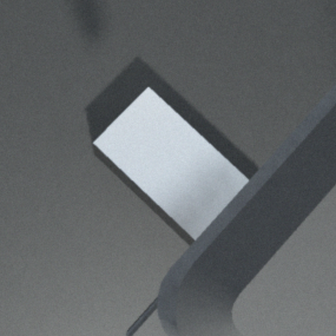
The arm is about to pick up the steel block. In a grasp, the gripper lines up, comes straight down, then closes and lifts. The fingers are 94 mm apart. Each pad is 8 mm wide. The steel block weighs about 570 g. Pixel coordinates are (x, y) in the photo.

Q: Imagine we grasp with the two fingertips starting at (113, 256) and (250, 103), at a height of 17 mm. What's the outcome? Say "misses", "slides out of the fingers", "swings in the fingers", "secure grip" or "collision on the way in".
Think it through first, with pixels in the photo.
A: Way in: clear.
The fingers overlap it by 11 mm from their tips.
Width at the pads: 35 mm
Once gripped, the pads press on it head-on.
Weight: about 570 g
Center of mass: (180, 178), 1 mm horizontally from the middle of where it's gripped
The pads can hold that.
Answer: secure grip
